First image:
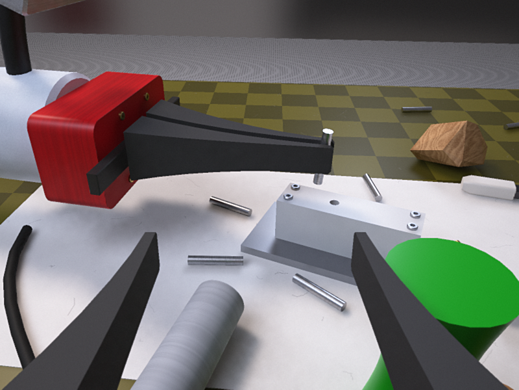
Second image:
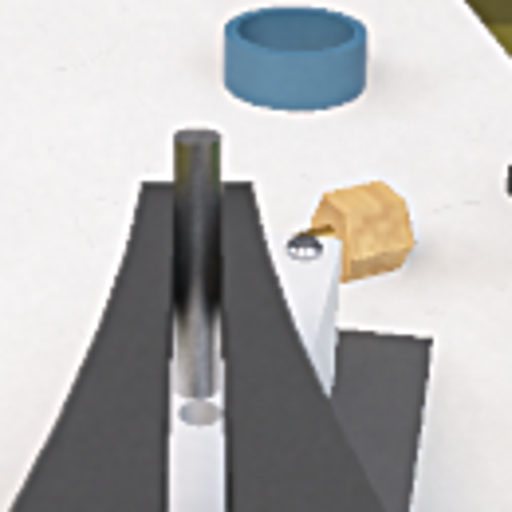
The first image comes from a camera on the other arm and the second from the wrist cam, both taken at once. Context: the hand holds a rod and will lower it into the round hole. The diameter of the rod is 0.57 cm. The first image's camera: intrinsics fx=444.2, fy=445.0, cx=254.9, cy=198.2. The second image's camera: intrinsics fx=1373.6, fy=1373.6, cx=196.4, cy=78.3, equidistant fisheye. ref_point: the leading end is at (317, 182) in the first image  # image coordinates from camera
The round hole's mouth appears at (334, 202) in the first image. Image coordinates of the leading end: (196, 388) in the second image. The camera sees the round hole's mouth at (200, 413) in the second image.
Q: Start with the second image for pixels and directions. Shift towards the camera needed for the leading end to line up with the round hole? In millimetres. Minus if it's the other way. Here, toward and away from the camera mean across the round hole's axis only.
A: -11.4
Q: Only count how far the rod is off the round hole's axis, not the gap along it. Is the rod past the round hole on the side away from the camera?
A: No
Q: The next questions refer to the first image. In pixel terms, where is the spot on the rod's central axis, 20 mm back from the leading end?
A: (323, 152)
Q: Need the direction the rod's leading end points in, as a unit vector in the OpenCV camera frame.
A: [-0.10, 0.84, 0.54]
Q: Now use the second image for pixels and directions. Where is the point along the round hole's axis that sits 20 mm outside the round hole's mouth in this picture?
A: (200, 288)
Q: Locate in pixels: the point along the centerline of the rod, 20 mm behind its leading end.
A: (196, 242)
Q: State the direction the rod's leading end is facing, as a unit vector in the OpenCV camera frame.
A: [0.00, 0.95, 0.30]
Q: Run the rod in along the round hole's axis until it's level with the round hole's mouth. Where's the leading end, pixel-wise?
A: (196, 465)
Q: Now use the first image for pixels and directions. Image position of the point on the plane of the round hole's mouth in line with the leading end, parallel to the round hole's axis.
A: (315, 200)
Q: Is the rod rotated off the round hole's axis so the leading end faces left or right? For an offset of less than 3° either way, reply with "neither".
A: left
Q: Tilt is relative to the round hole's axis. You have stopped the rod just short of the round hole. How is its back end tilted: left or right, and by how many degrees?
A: Right, 5°
